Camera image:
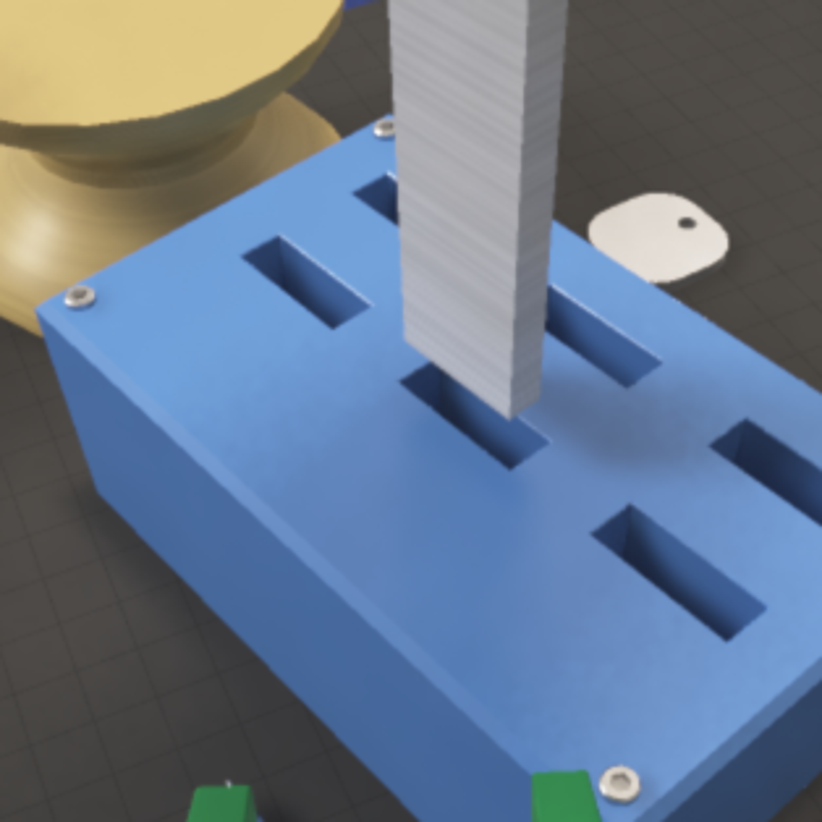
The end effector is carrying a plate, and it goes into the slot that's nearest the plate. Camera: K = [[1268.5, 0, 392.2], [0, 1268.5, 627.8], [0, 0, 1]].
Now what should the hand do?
It's lined up and straight, so guide it straight in.
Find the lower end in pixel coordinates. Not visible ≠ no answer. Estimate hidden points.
(470, 370)
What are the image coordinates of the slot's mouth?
(473, 410)
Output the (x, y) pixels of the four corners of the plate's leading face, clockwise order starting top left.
(404, 341), (434, 322), (539, 400), (509, 421)
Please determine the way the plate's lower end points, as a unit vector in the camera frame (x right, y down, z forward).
[0.04, 0.57, 0.82]
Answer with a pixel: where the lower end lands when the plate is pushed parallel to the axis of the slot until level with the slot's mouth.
(469, 413)
